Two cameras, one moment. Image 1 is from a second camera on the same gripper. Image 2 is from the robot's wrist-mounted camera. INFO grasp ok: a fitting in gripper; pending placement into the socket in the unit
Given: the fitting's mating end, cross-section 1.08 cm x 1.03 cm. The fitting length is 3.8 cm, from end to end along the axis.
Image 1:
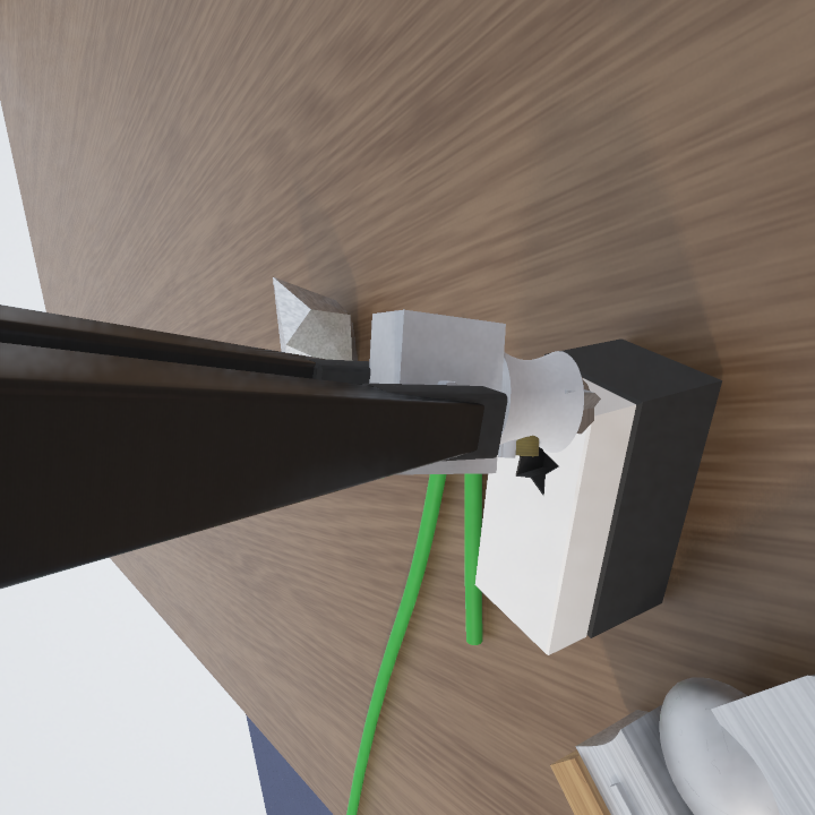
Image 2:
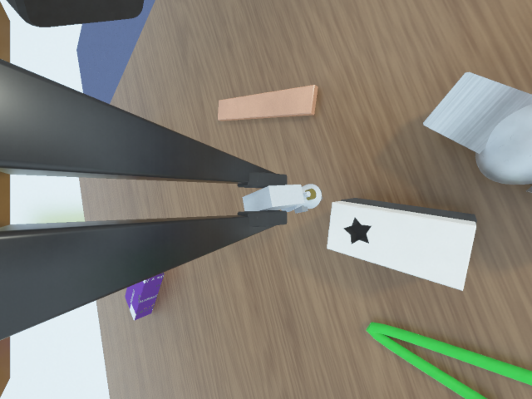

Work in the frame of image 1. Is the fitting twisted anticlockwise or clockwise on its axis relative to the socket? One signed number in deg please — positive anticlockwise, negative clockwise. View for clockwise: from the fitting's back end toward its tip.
20
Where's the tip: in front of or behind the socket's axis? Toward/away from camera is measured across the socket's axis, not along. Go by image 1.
In front
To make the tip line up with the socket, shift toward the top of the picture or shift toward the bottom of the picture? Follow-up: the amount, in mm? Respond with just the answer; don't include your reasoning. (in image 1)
7 mm down
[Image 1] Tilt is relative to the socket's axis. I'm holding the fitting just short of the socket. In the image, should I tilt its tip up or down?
Up
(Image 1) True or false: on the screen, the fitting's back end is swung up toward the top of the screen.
True
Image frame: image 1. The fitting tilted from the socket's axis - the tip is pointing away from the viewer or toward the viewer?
Away
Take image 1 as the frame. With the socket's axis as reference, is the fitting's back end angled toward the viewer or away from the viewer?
Toward
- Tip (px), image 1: [586, 404]
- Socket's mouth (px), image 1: [533, 460]
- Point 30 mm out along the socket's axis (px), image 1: [400, 499]
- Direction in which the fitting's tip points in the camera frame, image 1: [0.84, 0.04, 0.54]
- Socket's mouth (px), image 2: [357, 231]
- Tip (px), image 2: [318, 195]
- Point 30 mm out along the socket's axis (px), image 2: [329, 244]
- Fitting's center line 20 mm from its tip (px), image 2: [288, 198]
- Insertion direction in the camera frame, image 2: [0.66, -0.06, 0.75]
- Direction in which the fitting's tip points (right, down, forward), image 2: [0.81, -0.08, 0.58]
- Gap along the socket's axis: 5 mm
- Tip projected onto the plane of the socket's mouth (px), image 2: [323, 195]
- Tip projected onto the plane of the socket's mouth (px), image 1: [609, 398]
